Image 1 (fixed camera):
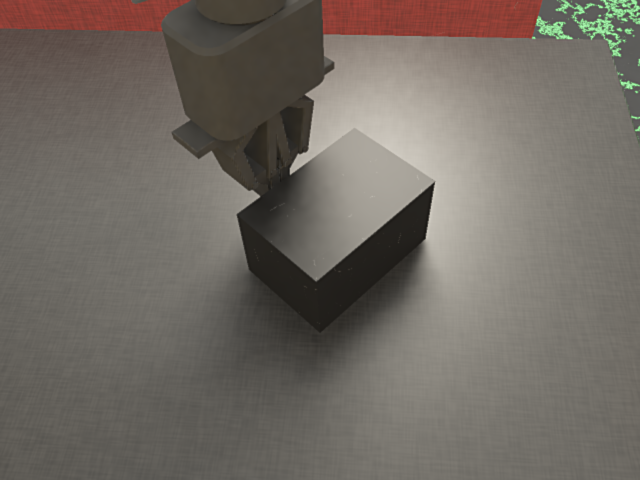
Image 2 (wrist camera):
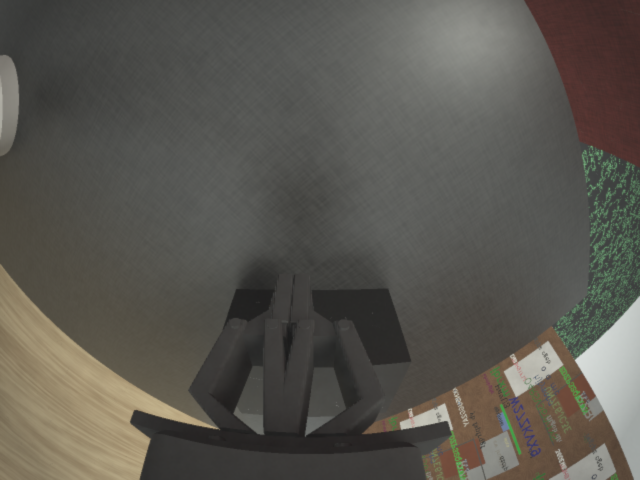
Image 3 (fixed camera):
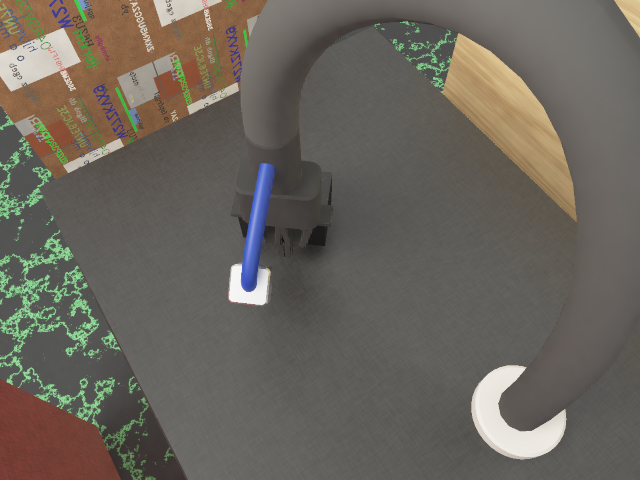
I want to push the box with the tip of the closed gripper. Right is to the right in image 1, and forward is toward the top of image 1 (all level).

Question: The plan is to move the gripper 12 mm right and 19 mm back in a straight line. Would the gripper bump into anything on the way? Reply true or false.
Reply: true
